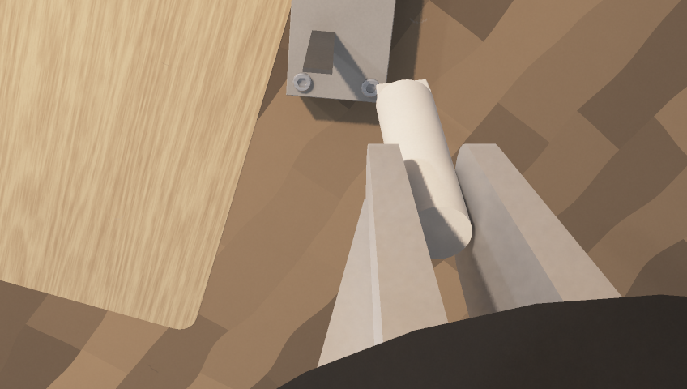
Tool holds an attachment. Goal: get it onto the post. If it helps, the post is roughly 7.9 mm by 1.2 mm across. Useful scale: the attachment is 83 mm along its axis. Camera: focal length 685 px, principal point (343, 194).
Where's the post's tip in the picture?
(317, 70)
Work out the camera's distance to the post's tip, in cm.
18.4 cm
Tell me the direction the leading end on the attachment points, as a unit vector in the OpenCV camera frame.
[0.02, -0.38, 0.92]
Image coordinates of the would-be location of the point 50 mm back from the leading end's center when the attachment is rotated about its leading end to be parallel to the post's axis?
(423, 158)
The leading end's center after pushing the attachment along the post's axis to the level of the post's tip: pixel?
(400, 87)
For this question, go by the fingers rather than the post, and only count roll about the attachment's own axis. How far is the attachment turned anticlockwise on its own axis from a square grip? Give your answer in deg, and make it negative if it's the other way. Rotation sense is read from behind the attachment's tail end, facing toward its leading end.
+6
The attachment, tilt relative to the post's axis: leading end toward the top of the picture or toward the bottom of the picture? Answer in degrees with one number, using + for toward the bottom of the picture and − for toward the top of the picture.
0
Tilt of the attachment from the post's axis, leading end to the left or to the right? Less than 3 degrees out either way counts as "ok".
ok
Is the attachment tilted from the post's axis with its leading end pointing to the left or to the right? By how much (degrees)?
right, 1 degree
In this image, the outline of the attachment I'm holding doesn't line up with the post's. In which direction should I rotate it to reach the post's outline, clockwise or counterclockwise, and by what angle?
Clockwise, 11°.
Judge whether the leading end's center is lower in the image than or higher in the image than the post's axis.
lower
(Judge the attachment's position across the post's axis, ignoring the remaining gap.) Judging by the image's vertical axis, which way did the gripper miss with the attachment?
Down
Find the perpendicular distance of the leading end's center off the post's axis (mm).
22 mm
